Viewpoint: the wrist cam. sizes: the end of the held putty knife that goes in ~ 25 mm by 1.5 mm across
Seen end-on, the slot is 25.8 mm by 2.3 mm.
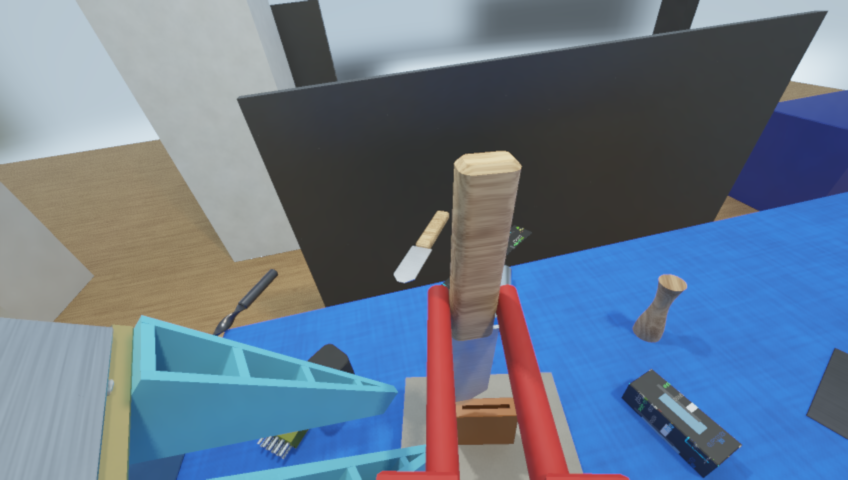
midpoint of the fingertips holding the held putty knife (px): (471, 296)
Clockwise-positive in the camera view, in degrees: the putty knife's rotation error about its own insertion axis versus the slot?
-11°
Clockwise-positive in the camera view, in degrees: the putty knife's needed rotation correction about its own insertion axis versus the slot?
11°
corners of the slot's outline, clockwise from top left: (461, 405), (509, 403), (510, 408), (462, 409)
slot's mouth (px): (485, 406)
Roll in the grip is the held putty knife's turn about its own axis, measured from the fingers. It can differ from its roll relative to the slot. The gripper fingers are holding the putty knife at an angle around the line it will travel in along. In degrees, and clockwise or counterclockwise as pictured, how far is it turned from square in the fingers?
11 degrees, counterclockwise
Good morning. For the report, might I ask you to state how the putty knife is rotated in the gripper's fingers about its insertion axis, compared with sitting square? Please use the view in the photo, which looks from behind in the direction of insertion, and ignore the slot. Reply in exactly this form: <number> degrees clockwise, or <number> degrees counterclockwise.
11 degrees counterclockwise
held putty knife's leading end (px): (462, 399)
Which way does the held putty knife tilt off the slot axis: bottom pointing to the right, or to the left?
left
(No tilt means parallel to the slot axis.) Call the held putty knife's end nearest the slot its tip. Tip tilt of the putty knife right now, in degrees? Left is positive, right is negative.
+4°
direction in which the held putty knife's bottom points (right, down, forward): [0.02, 0.79, 0.61]
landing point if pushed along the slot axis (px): (463, 407)
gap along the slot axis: 8.7 mm
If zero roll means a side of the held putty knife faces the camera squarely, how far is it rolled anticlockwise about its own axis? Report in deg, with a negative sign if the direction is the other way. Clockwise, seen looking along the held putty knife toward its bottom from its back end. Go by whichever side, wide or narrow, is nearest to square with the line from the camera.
21
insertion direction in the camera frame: [0.10, 0.79, 0.61]
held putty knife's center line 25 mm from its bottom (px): (465, 374)
